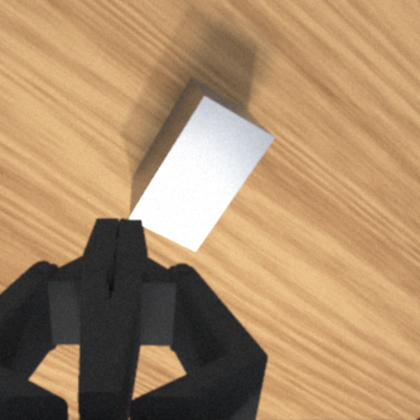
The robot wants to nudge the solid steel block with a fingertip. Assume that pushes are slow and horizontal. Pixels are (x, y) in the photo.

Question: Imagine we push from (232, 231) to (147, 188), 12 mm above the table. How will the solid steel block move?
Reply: It slides, and turns clockwise by about 50° (seen from above).
